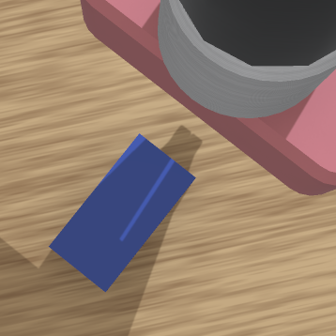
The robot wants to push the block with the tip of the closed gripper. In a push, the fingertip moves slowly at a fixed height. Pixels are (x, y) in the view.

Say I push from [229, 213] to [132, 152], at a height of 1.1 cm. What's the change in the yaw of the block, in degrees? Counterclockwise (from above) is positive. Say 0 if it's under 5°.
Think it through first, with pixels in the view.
In the view, it goes mostly left.
The center of mass is at [122, 213].
The push's line passes above the center of mass.
Pushing left, above the center of mass, turns it counterclockwise.
Answer: 47
